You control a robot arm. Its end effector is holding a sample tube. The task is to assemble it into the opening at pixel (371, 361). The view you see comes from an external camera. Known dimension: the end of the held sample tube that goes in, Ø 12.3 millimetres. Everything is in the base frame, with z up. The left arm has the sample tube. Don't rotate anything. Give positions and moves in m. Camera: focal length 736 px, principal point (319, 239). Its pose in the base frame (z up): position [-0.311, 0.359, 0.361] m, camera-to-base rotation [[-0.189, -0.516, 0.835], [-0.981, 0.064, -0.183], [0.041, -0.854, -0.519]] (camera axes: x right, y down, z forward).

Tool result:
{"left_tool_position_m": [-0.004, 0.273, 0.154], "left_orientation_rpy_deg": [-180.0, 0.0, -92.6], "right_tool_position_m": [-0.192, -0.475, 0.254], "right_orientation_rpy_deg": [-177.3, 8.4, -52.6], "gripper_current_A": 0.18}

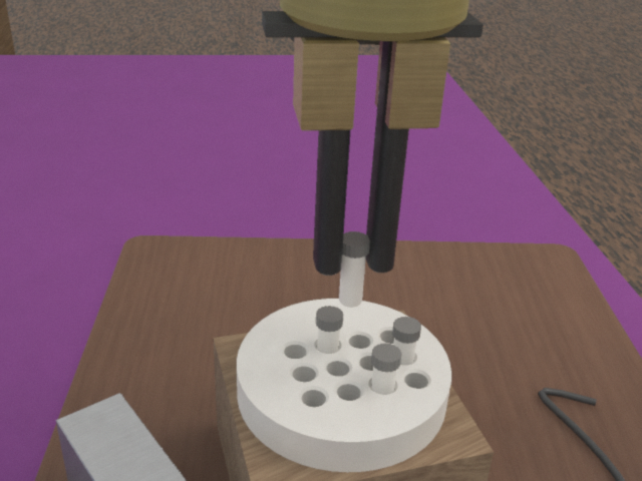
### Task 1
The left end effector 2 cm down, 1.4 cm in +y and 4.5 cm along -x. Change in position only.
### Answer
[-0.045, 0.014, -0.020]

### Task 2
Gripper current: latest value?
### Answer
0.18 A

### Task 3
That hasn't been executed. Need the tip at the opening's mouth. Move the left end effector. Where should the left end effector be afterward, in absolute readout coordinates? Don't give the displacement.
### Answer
[-0.012, 0.261, 0.118]
